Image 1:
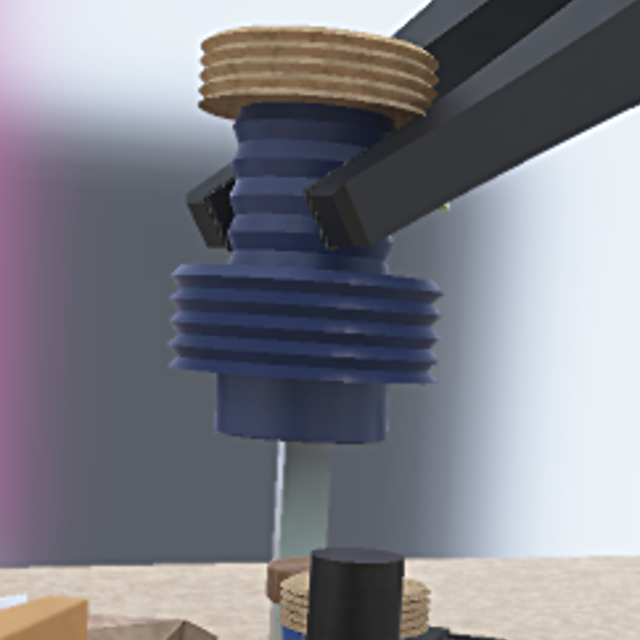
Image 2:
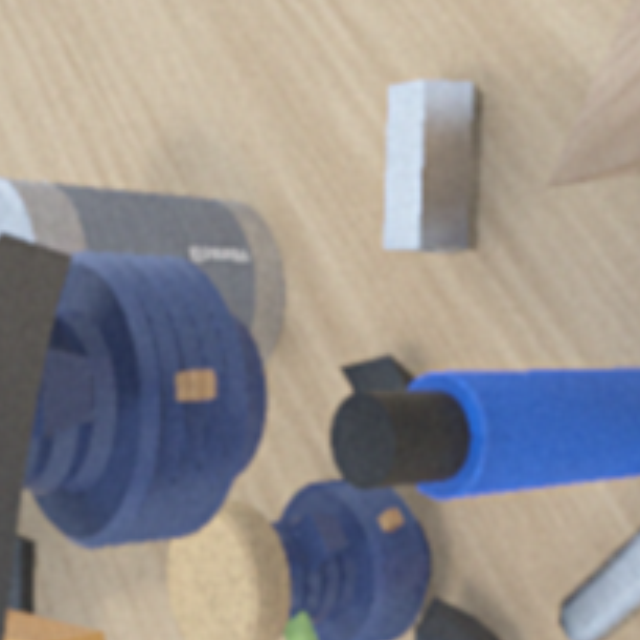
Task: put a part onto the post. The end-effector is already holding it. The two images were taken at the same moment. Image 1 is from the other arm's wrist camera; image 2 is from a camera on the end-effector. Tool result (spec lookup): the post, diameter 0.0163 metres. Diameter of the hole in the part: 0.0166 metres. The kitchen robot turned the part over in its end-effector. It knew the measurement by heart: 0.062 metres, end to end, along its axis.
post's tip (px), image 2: (361, 440)
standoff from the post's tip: 20.8 mm
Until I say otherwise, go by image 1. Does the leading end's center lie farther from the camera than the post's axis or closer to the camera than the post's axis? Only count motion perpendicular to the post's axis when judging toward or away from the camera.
closer
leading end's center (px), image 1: (300, 435)
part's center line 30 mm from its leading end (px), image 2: (47, 401)
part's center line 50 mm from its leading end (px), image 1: (317, 124)
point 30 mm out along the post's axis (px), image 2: (211, 451)
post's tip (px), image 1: (358, 555)
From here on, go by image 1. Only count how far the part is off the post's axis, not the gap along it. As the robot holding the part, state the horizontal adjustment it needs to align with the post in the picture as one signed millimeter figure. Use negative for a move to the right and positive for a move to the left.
-10.8 mm
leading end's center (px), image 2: (216, 396)
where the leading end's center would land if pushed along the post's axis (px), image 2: (315, 392)
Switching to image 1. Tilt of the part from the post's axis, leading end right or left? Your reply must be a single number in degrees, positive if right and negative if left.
0
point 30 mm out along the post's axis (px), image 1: (368, 381)
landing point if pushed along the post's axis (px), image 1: (293, 560)
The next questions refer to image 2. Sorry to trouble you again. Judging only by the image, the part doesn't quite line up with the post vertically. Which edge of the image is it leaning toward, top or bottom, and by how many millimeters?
Top, 8.5 mm
